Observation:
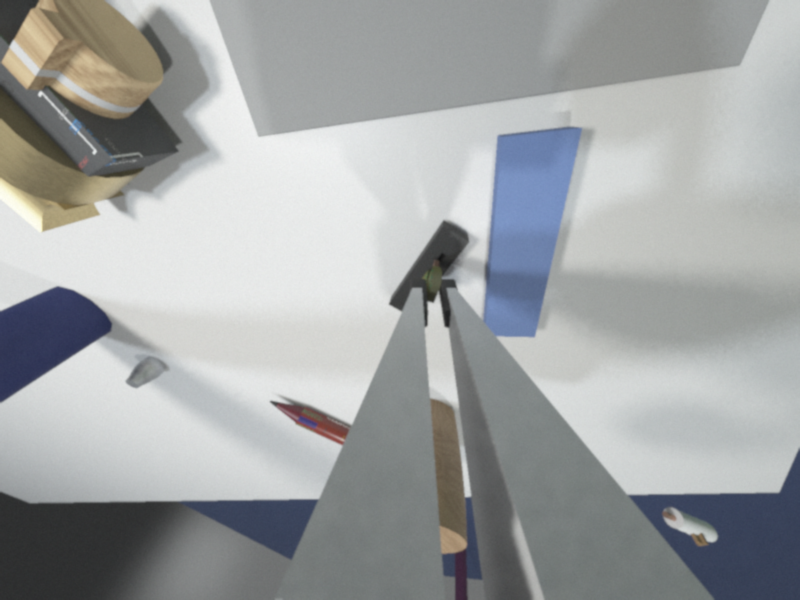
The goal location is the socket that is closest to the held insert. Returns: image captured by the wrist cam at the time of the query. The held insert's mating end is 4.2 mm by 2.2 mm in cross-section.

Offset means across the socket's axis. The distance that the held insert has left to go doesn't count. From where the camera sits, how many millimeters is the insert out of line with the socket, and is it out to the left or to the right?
2.5 mm, to the left
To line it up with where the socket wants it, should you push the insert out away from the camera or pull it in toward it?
Pull in
